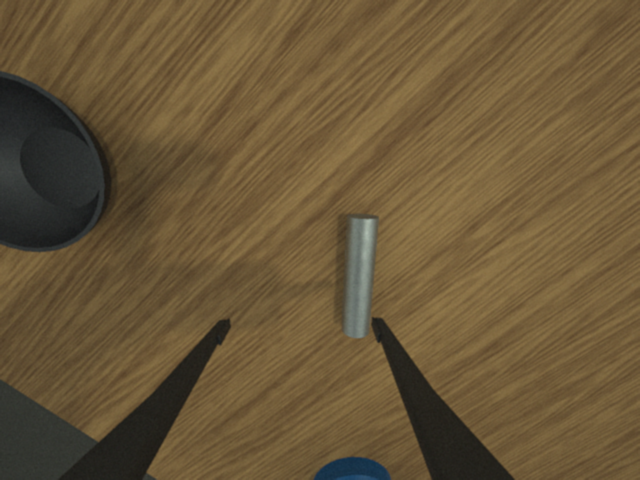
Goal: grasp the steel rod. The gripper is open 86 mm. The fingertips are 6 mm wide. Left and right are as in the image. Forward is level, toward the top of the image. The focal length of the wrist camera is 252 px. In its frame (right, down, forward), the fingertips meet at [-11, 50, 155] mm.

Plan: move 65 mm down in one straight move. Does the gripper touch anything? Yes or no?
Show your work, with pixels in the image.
Path of the gripper's tip: [301, 321] to [305, 278]
Height above the table: 65 mm to 0 mm
After 41 mm, a finger hits the steel rod at [361, 287].
Answer: Yes
